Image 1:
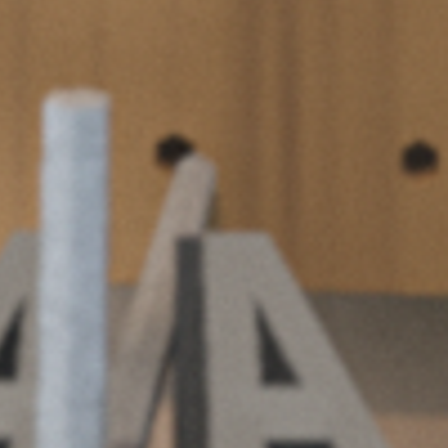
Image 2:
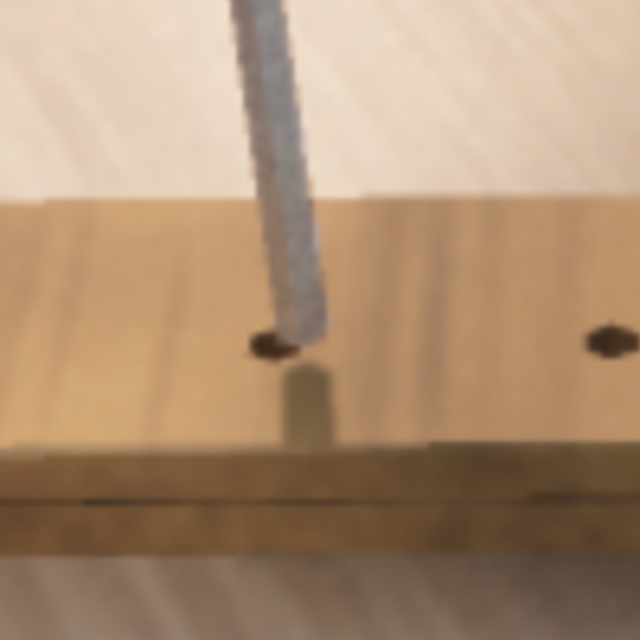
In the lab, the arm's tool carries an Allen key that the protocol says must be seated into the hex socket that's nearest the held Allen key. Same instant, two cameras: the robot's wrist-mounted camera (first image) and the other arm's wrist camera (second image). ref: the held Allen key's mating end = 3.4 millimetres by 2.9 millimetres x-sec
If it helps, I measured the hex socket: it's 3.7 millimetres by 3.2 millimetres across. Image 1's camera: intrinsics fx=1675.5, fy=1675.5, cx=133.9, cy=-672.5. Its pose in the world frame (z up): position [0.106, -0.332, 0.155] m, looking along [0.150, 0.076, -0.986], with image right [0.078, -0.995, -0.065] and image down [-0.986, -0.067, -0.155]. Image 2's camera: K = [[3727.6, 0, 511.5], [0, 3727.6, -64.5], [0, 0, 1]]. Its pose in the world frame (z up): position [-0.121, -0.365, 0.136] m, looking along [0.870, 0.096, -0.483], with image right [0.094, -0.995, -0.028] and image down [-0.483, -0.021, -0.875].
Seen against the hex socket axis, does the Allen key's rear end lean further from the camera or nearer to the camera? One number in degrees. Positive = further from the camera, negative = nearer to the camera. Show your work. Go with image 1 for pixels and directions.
If it were straight, the Allen key would be seen about 18° from end-on
It's seen about 17° from end-on
Its rear end leans 18 - 17 = 1° nearer to the camera, so its tip points further from the camera
=> -1
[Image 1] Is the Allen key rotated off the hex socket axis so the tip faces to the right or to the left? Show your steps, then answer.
Tip at (196, 174)
30 mm back along its center line: (153, 323)
If it were straight, that would be at (183, 335)
The difference has a component of 31.3 px to the left
At about 15.73 px/mm, that's 31.3 / 15.73 = 2.0 mm
Its rear end leans asin(2.0 / 30) = 4° that way, so its tip points to the right
=> right
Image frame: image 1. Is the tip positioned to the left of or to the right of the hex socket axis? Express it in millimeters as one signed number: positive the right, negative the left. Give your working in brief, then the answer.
Tip at (196, 174), hex socket at (174, 155)
Gap along the axis ≈ 1.4 mm
Pushed straight in, it lands at (196, 168)
Its miss has a component of 23.5 px to the right
Scale that way ≈ 12.2 px/mm
Offset = 23.5 / 12.2 = 1.9 mm
=> +1.9
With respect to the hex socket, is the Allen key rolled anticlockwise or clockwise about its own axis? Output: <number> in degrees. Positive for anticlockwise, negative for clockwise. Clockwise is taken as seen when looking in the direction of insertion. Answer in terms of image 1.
0
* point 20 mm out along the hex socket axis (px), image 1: (163, 249)
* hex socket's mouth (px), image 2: (275, 344)
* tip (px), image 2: (304, 334)
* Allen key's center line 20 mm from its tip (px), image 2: (262, 41)
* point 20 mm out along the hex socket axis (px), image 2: (255, 56)
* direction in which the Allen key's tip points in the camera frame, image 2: [0.09, 0.88, 0.46]
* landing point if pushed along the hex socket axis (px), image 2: (305, 354)
